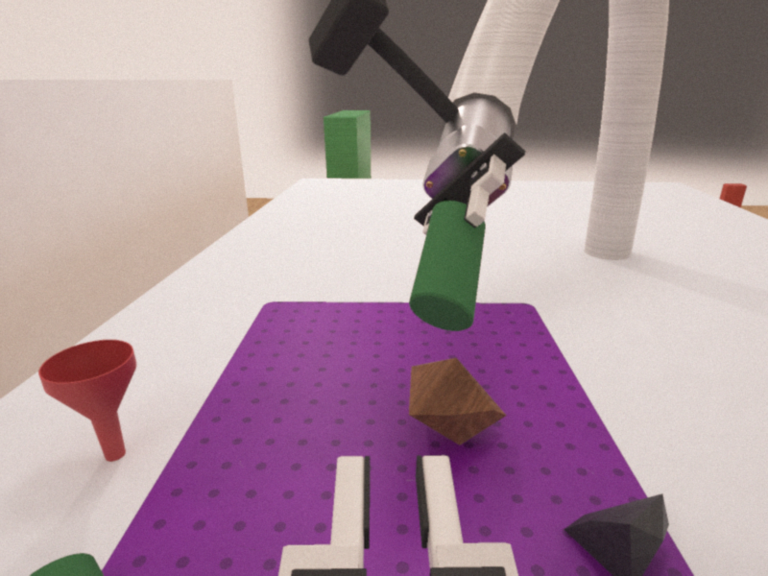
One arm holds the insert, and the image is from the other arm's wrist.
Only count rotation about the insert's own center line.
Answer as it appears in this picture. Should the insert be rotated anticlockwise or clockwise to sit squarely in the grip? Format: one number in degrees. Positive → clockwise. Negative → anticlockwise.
11

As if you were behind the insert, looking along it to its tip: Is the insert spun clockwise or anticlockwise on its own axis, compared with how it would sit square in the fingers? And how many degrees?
11 deg clockwise

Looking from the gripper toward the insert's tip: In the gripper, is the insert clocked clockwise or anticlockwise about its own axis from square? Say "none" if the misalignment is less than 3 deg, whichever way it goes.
clockwise

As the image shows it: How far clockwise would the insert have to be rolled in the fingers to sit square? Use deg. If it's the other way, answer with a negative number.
11
